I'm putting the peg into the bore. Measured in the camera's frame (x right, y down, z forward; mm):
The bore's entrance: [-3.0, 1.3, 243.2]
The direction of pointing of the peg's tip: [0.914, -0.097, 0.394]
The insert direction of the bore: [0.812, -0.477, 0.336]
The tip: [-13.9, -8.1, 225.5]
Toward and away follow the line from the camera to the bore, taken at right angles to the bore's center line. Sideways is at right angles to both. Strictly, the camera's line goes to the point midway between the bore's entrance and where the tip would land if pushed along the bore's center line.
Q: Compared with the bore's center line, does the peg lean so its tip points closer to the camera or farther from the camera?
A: farther
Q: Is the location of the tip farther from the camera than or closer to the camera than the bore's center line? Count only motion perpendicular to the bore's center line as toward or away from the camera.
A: closer
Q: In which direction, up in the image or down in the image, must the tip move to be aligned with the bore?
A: down
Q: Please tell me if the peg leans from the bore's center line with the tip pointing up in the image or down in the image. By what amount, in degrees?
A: down, 22.5°
